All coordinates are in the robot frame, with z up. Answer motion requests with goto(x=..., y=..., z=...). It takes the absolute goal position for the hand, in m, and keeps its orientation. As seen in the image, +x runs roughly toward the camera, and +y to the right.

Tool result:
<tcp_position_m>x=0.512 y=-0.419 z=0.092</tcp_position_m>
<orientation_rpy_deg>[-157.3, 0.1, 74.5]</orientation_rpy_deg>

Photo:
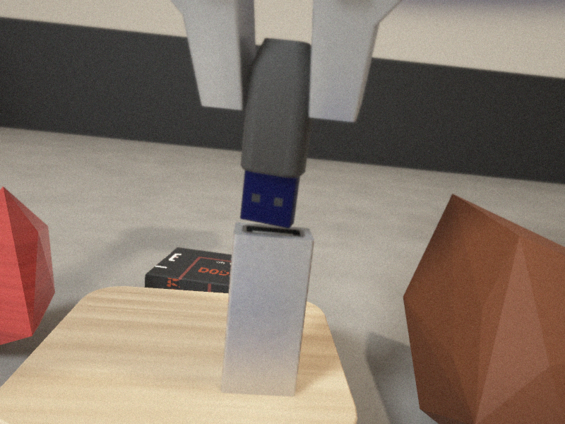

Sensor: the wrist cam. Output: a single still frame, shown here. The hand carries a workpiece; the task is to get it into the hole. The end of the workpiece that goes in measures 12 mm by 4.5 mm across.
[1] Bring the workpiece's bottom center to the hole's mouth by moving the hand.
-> goto(x=0.512, y=-0.417, z=0.090)

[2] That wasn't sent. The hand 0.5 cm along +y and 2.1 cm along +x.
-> goto(x=0.533, y=-0.414, z=0.092)

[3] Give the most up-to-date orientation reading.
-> [-157.3, 0.1, 74.5]
